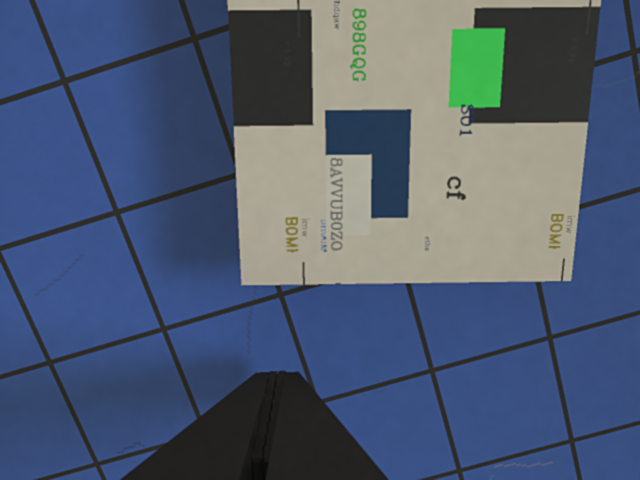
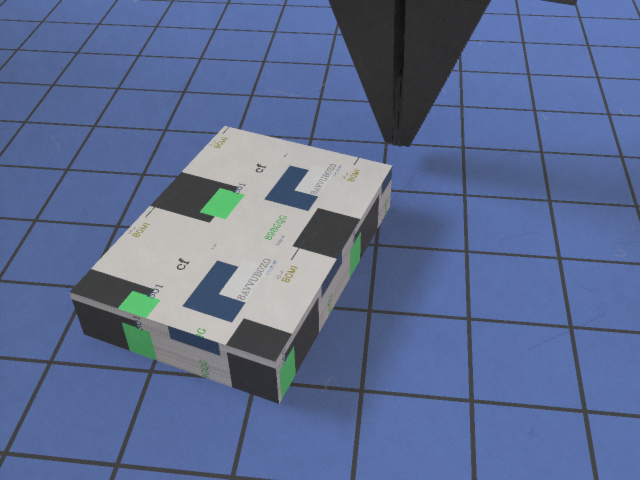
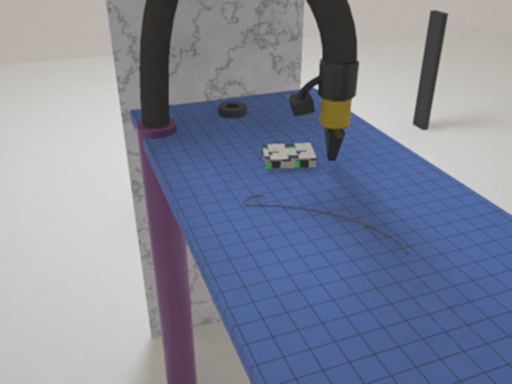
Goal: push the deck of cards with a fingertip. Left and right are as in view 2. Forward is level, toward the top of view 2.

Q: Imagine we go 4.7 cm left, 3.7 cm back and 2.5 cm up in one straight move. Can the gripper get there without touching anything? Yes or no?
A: Yes
